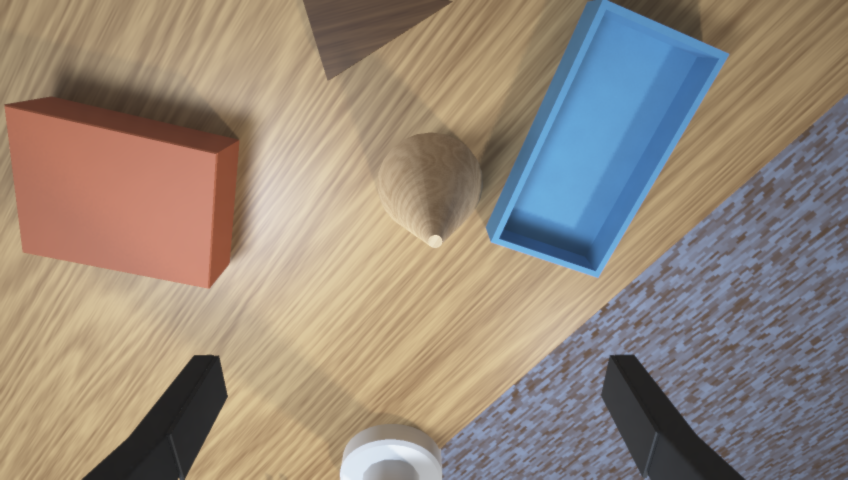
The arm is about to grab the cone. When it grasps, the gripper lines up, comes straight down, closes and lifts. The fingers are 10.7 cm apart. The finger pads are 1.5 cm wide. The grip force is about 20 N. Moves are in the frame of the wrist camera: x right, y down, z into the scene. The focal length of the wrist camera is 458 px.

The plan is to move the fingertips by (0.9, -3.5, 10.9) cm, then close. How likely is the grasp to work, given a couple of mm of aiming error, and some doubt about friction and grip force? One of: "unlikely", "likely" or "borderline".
likely
